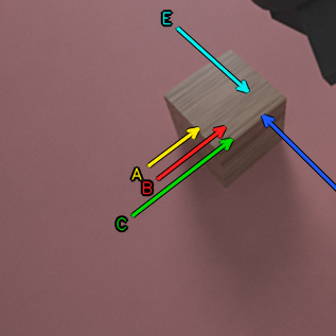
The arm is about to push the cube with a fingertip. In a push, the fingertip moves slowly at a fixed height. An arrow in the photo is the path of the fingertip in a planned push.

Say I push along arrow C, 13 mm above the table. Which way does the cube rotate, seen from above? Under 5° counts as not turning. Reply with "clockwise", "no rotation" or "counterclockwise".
counterclockwise
